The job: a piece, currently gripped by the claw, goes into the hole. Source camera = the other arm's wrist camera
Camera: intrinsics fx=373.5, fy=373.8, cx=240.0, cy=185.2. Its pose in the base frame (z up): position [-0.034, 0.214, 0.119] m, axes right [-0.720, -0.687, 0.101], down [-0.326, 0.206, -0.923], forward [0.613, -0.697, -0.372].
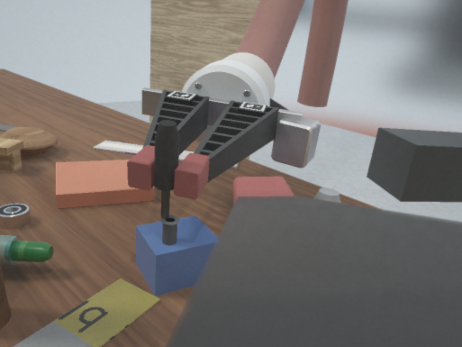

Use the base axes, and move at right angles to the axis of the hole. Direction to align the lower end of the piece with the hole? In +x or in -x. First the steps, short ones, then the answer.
Move right ≈ 2.5 mm, along [-0.60, -0.80, 0.00]
Move away from the camera ≈ -2.3 mm, along [0.80, -0.60, 0.00]
x: 2.5 × -0.6 + -2.3 × 0.8 = -3.3 mm
Answer: -x
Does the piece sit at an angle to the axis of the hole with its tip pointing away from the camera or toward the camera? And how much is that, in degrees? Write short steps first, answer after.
If it were straight, the piece would be seen about 63° from end-on
It's seen about 54° from end-on
Its tail end leans 63 - 54 = 9° toward the camera, so its tip points away from the camera
Answer: away, 9 deg
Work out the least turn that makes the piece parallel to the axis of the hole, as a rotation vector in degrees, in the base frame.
[5, 7, 0]
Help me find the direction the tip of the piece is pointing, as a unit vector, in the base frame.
[0.12, -0.09, -0.99]
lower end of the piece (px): (165, 217)
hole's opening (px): (170, 220)
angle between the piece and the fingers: 92 deg
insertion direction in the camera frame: [-0.10, 0.92, 0.37]
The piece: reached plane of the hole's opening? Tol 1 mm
yes
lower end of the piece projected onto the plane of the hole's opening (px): (165, 217)
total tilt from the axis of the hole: 8 deg
